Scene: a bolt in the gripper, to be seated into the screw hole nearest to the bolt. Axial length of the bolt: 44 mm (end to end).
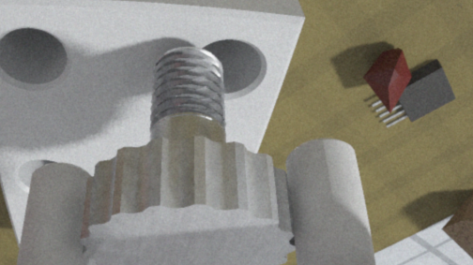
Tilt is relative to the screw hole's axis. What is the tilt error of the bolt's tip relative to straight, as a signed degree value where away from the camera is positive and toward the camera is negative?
-6°

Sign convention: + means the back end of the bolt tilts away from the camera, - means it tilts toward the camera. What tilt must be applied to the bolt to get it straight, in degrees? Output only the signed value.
-6

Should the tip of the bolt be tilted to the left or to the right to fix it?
The tip should be tilted to the left.

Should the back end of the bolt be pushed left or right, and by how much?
Right, 4°

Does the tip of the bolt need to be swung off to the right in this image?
No.

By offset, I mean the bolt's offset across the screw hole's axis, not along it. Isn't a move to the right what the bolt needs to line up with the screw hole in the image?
Yes

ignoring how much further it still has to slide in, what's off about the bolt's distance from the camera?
it's too close

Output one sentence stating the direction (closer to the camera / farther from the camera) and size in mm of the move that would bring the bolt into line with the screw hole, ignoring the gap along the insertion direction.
Move it 5 mm farther from the camera.

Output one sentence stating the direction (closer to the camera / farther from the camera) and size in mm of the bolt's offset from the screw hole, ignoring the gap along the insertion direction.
The bolt is 5 mm closer to the camera.
